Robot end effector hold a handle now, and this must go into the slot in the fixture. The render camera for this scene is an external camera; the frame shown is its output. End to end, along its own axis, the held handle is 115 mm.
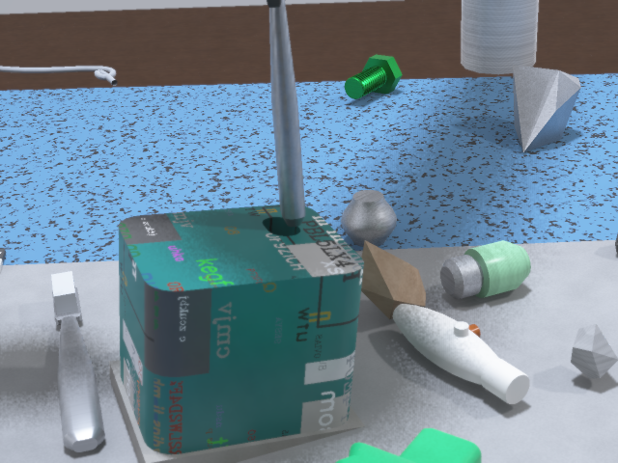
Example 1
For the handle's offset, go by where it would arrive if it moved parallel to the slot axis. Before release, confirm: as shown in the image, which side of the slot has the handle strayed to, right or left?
Right

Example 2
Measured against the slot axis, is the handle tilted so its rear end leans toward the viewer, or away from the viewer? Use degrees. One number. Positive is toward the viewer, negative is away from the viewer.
-1.2

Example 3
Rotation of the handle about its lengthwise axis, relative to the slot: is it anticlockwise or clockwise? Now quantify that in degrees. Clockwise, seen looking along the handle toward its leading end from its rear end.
clockwise, 12.9°

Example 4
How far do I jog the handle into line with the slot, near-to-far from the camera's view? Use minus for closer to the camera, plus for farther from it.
-2 mm

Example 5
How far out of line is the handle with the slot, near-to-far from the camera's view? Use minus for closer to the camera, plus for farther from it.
+2 mm

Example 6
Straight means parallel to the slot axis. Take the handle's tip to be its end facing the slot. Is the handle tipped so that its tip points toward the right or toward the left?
Its tip points toward the right.

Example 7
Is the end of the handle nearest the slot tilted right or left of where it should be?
right

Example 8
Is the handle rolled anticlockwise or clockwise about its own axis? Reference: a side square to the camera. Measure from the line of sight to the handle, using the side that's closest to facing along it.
anticlockwise

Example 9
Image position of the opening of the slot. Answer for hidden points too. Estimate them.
(281, 226)

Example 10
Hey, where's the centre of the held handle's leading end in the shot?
(293, 222)

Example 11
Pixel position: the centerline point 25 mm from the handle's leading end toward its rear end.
(288, 156)

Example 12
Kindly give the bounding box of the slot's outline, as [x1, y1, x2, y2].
[262, 217, 300, 236]

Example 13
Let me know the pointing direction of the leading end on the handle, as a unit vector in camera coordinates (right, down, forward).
[0.06, 0.93, 0.37]

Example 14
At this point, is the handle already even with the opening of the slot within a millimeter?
yes

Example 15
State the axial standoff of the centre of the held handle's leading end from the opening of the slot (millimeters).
1 mm

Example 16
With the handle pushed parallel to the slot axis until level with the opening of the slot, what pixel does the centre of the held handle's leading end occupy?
(293, 224)

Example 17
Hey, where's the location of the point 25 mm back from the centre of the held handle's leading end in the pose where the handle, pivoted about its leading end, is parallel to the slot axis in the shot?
(297, 157)

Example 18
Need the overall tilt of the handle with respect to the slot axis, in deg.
7.6°
